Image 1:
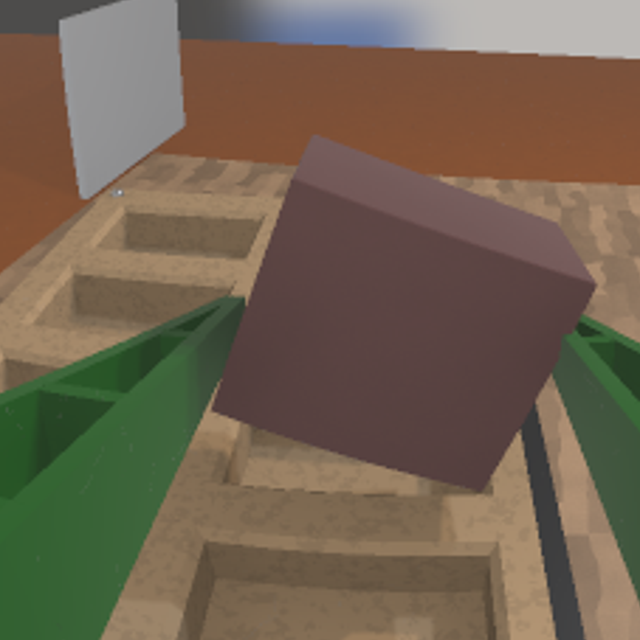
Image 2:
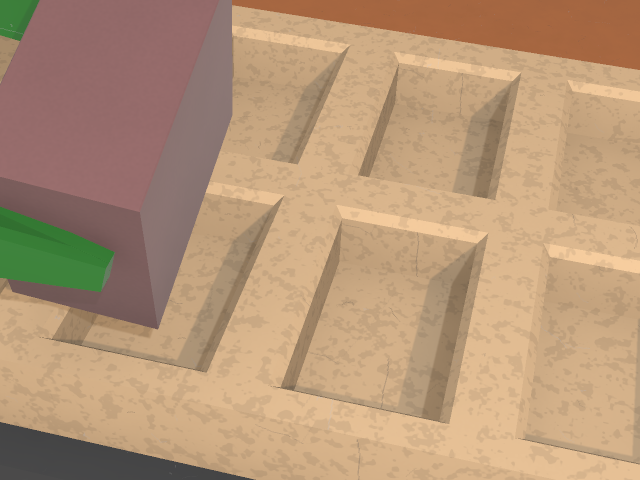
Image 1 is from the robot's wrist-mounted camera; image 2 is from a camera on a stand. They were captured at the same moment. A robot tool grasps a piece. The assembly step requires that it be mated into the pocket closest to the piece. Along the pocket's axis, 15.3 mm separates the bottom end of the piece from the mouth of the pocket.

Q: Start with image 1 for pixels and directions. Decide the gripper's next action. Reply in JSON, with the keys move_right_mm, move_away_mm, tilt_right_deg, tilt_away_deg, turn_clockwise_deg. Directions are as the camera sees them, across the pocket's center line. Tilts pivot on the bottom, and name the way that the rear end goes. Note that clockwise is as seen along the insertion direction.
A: {"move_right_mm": 0.4, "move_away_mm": 8.4, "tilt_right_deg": -21, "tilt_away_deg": -5, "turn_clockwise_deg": 1}
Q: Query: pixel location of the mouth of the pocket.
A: (355, 436)
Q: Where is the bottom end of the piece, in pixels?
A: (352, 412)
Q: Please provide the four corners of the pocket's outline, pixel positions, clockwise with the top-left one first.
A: (249, 385), (473, 393), (483, 488), (220, 476)
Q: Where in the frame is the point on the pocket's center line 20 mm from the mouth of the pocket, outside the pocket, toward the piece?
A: (352, 369)
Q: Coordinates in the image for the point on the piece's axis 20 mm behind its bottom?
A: (387, 334)
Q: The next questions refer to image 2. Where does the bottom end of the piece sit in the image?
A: (127, 199)
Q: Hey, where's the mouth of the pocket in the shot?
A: (170, 260)
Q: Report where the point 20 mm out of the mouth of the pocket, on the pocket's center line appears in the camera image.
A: (165, 187)
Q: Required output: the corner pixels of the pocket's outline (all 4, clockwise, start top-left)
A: (145, 174), (273, 198), (200, 363), (50, 331)
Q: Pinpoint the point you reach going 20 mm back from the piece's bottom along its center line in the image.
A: (119, 148)
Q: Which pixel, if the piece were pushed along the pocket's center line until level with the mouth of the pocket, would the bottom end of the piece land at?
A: (132, 254)
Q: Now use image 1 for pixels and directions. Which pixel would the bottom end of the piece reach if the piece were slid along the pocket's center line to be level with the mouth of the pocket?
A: (355, 462)
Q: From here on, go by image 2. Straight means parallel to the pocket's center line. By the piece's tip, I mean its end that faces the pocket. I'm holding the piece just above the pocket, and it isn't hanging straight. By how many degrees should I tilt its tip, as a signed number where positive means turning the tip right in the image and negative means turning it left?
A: -2°
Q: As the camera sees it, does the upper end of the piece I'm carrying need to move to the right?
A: Yes
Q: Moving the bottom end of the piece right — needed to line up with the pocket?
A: yes
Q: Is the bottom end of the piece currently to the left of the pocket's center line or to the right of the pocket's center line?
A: left
